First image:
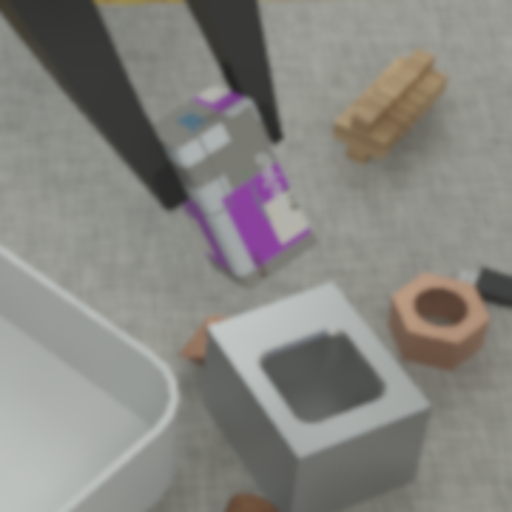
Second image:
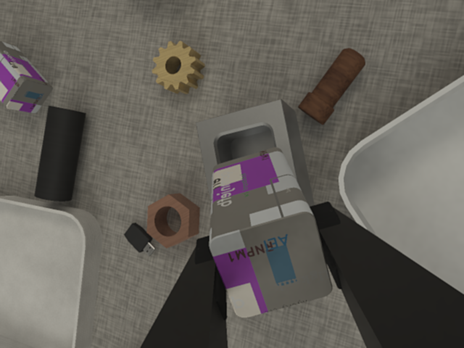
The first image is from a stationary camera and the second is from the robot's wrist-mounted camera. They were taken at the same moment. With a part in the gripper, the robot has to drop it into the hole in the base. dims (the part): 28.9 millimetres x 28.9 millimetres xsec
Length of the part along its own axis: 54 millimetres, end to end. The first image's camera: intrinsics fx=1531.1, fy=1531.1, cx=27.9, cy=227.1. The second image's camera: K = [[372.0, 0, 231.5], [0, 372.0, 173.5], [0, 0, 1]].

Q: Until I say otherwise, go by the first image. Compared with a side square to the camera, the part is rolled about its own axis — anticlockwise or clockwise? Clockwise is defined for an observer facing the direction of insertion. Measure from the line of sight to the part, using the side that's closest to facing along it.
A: anticlockwise
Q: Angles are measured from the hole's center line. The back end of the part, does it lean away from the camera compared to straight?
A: Yes
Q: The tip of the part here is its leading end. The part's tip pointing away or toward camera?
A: toward
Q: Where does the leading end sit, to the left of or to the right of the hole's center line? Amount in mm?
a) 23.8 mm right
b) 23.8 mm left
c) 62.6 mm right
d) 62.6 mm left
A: b
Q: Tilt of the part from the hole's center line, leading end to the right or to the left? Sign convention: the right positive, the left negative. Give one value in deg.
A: 27.9
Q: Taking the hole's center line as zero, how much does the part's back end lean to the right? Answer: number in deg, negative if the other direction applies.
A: -27.9
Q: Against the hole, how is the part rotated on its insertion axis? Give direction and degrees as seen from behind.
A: Anticlockwise 2.3°
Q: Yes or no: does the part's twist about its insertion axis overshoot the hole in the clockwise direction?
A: No
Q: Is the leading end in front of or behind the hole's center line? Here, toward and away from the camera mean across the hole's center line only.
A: behind
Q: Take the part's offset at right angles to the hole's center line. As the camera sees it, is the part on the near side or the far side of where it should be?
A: the far side
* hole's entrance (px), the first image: (321, 374)
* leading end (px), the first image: (263, 254)
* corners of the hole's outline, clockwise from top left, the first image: (256, 357), (337, 327), (388, 392), (304, 425)
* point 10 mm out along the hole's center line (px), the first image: (324, 356)
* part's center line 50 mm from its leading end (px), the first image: (201, 127)
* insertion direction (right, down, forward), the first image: [0.04, 0.71, 0.70]
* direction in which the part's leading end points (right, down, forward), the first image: [0.45, 0.81, 0.38]
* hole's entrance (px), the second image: (246, 158)
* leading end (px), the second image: (255, 187)
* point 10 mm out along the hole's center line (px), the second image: (240, 157)
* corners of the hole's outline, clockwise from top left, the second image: (214, 136), (269, 122), (280, 182), (225, 193)
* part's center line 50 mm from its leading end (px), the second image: (270, 259)
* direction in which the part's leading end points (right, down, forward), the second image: [-0.03, -0.38, 0.93]
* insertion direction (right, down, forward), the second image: [0.34, 0.00, 0.94]
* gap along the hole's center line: 50.8 mm
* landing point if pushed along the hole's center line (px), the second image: (281, 184)
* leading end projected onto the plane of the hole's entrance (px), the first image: (254, 355)
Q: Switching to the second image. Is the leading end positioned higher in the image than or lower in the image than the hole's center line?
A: lower
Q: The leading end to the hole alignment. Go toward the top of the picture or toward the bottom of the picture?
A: up
